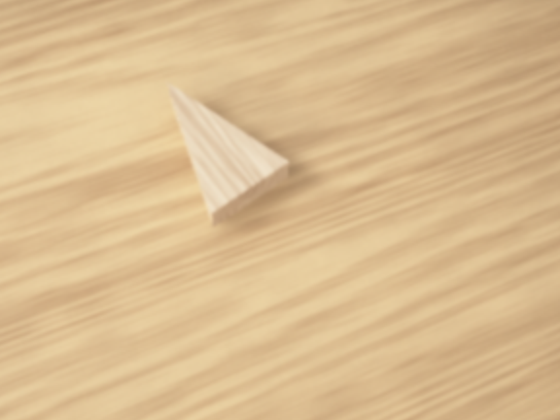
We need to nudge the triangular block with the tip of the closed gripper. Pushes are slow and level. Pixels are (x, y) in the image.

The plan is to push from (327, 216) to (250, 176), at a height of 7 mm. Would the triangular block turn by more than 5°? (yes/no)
no
